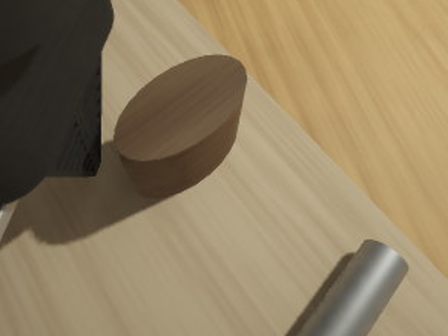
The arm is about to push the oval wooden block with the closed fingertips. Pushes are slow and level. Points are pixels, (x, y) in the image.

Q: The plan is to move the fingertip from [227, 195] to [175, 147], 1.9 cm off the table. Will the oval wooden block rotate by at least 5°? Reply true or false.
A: true
